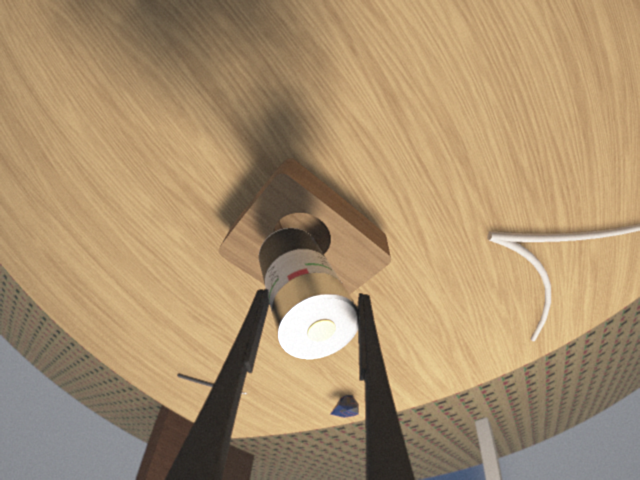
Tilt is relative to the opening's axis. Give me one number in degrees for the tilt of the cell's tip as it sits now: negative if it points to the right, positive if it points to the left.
+18°

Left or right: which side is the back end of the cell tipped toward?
Right

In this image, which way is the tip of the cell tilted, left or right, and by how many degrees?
Left, 18 degrees

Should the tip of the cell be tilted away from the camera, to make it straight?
No

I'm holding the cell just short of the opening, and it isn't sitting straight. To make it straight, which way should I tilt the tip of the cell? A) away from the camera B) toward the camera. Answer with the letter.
B

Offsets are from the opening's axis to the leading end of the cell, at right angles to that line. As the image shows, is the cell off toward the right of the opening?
No

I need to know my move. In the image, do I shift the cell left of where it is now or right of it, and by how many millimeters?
Right of it, 5.2 mm

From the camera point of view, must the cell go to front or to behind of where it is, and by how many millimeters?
To front, 2.4 mm
